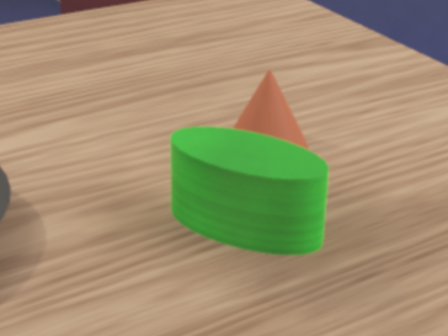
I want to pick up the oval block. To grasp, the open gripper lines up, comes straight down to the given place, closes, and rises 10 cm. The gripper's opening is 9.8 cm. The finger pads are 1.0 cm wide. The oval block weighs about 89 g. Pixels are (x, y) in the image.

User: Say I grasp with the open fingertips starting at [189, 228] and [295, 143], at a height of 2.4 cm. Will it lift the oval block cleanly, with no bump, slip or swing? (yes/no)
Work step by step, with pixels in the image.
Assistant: Way in: clear.
The fingers overlap it by 1.6 cm from their tips.
Width at the pads: 3.9 cm
Once gripped, the pads press on it head-on.
Weight: about 89 g
Center of mass: [246, 189], 0.0 cm horizontally from the middle of where it's gripped
The pads can hold that.
Answer: yes
